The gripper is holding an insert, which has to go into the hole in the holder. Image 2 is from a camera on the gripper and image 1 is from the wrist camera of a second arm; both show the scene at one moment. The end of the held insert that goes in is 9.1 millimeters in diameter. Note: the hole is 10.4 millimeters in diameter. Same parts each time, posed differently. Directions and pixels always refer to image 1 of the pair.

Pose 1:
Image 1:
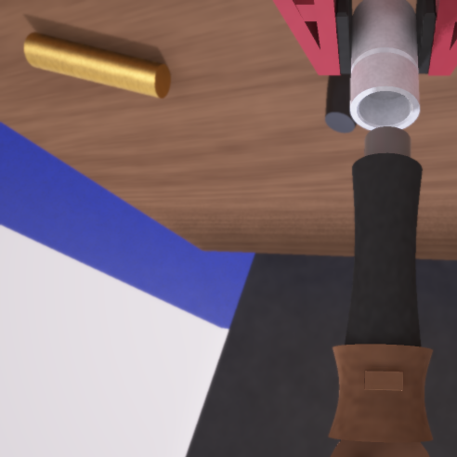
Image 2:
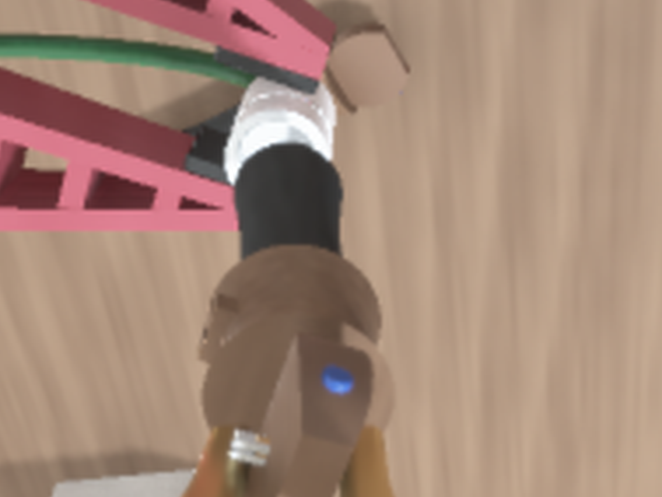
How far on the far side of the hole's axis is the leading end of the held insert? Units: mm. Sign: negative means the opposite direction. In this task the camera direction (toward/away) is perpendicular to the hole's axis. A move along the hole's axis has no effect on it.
+1.5
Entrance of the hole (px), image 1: (384, 110)
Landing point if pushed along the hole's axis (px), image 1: (387, 115)

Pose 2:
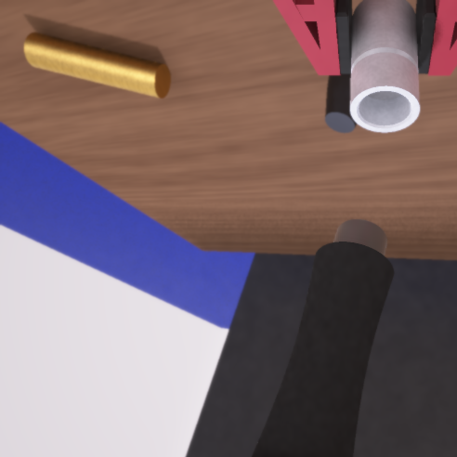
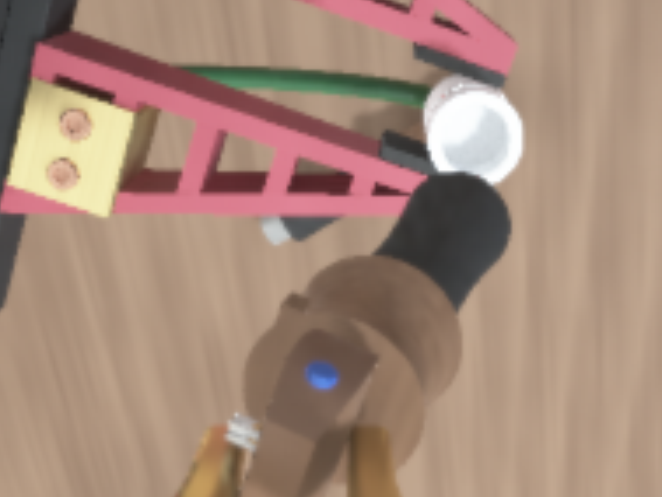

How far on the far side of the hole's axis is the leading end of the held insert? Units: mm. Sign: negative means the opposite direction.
-1.4
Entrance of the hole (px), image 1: (384, 110)
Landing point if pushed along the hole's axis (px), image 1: (363, 106)

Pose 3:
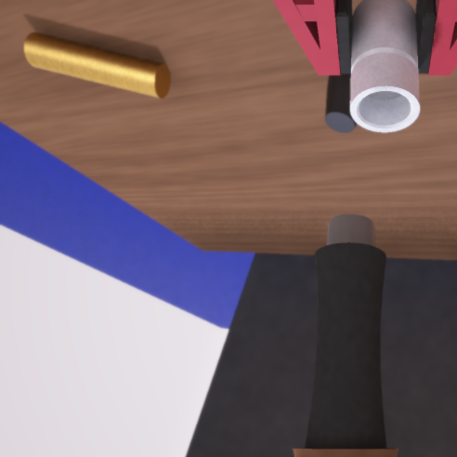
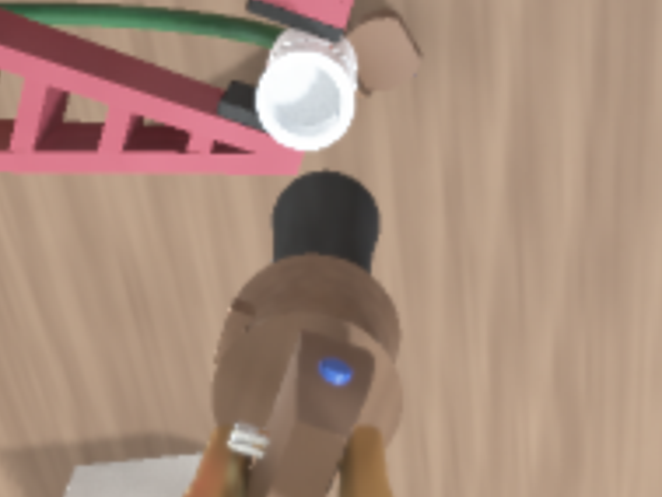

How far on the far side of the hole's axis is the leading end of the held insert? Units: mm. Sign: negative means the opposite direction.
+6.5
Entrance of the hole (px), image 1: (384, 110)
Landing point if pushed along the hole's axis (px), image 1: (352, 130)

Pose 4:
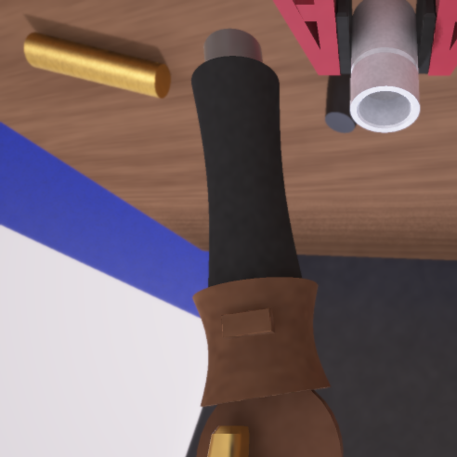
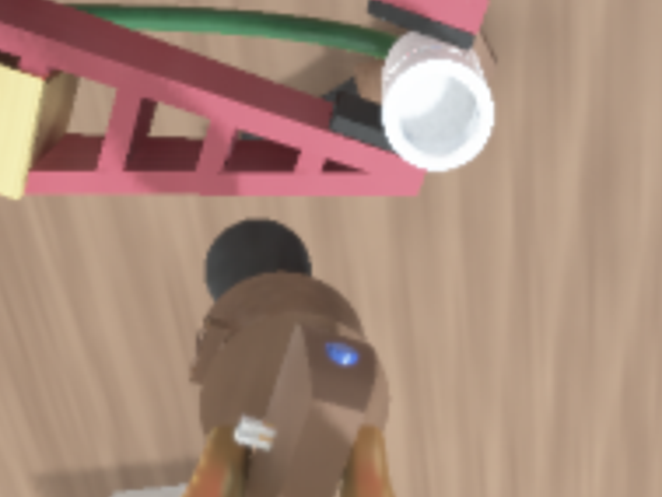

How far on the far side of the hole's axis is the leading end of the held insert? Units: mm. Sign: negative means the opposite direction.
-12.7
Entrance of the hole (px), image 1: (384, 110)
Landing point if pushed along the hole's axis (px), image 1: (233, 43)

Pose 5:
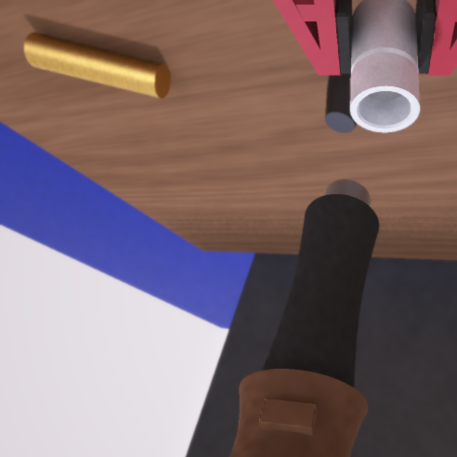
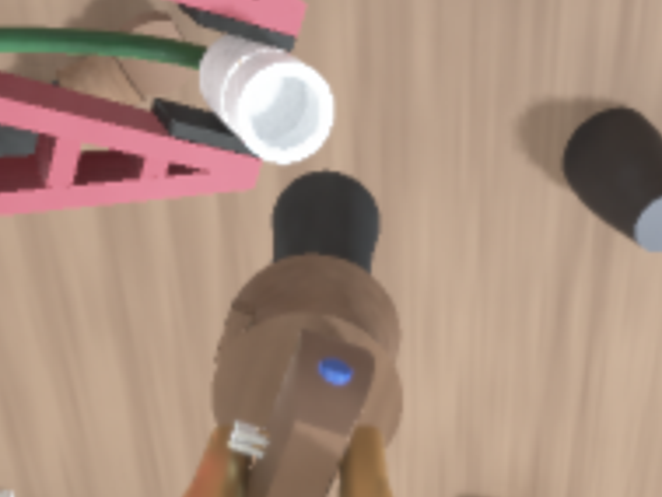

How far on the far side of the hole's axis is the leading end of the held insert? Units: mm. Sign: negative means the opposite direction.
+2.6
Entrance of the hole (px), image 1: (384, 110)
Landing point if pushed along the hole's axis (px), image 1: (349, 118)

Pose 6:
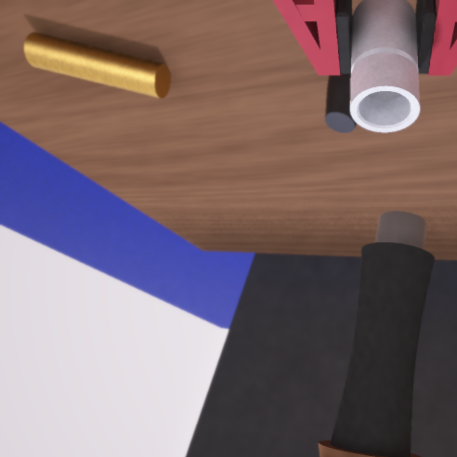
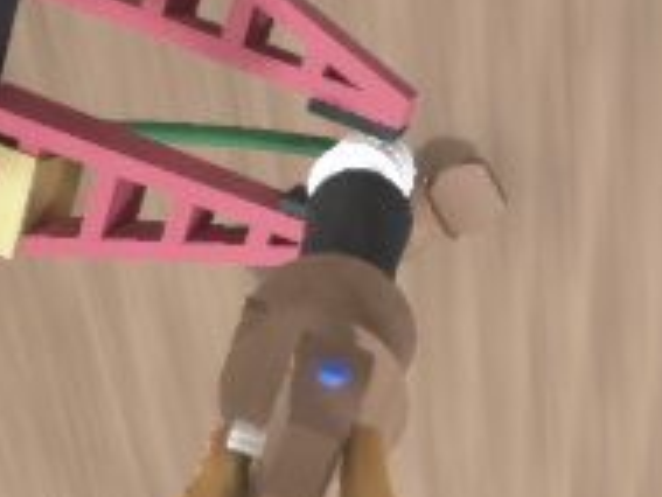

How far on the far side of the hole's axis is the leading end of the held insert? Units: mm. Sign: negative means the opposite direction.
+3.2
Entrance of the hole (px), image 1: (384, 110)
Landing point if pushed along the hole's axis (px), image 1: (400, 120)
